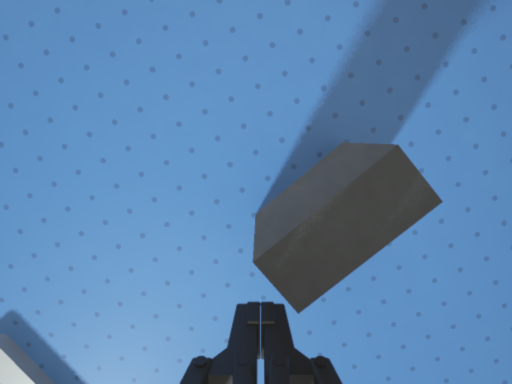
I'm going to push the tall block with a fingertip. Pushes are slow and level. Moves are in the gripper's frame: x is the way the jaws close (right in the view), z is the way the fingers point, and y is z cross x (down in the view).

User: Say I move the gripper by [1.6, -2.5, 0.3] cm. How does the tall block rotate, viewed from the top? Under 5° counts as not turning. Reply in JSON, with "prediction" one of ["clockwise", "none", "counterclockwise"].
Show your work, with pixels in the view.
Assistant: The push goes from [260, 318] to [295, 268].
In the view, it goes mostly up.
The center of mass is at [324, 209]. Projected to the push's height, it's at [331, 216].
The push's line passes through the center of mass.
Pushing up, through the center of mass, slides it with almost no turn.
Answer: {"prediction": "none"}

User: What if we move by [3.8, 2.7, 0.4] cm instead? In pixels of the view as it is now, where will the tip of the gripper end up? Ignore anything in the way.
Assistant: [336, 360]

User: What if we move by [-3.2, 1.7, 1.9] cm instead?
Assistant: [200, 323]

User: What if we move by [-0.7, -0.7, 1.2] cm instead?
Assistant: [246, 290]

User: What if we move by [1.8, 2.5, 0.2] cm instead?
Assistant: [297, 358]

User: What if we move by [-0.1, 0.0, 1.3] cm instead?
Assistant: [257, 302]

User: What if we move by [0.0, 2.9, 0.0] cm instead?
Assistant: [260, 369]

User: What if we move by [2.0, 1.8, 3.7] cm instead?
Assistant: [294, 305]
